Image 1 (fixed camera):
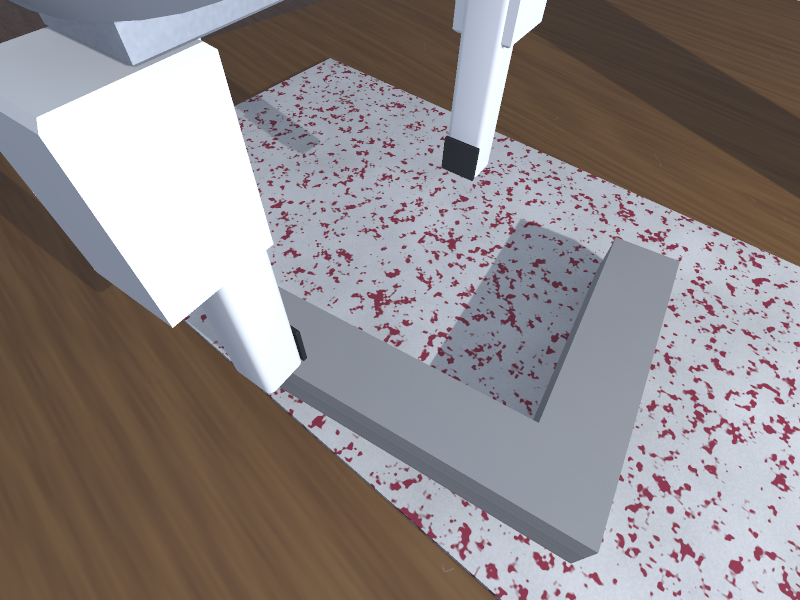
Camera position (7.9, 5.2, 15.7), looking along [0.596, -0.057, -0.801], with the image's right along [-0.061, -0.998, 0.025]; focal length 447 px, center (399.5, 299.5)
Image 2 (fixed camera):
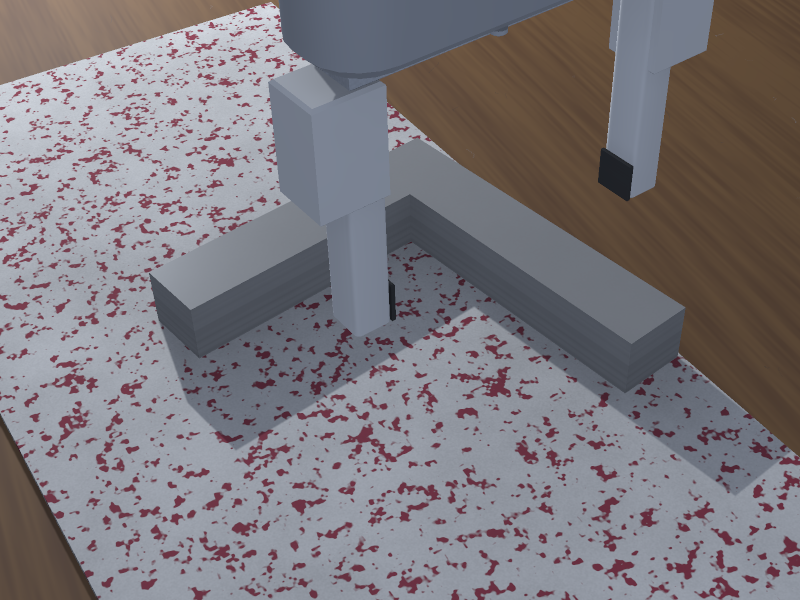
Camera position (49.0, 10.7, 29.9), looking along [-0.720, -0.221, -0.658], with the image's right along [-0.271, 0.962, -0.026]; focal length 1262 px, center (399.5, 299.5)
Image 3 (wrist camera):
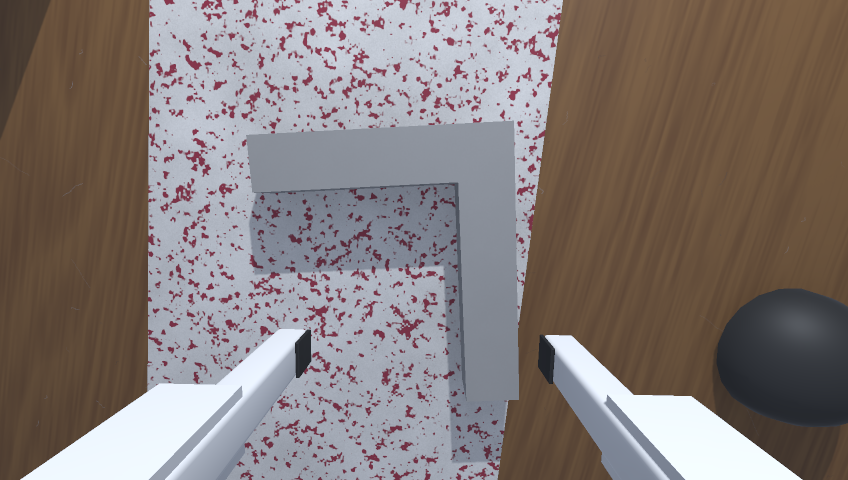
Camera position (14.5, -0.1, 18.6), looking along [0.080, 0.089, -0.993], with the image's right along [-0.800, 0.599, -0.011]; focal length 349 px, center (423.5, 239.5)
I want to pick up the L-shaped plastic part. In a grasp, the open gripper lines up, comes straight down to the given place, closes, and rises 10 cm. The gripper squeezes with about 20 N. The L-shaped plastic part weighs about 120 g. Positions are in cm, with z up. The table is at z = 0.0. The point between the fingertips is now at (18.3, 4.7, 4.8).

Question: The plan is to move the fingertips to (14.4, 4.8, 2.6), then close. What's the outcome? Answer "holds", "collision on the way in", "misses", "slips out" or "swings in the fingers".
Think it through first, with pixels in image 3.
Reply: Open fingertips: (391, 279) and (593, 284)
Their height above the table: 2.6 cm
Way in: clear.
Between the pads: nothing. They close 0.4 cm short of it.
Answer: misses

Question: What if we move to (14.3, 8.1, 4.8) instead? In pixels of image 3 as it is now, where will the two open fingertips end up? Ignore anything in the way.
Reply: (438, 353) and (666, 358)

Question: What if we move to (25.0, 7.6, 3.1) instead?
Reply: (252, 454) and (446, 459)
